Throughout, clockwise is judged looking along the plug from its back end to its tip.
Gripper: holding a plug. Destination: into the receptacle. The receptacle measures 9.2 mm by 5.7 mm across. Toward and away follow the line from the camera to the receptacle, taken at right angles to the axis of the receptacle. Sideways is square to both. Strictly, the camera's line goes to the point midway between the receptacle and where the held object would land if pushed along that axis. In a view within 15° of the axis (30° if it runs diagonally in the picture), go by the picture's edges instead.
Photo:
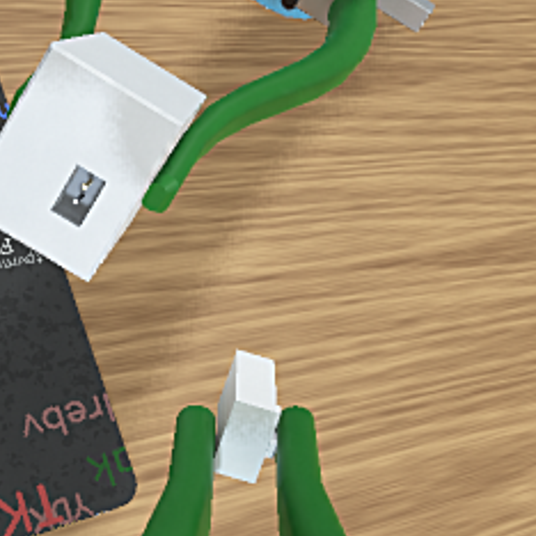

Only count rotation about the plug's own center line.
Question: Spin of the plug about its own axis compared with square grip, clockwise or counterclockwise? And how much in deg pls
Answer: 18° clockwise
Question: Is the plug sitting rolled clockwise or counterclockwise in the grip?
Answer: clockwise
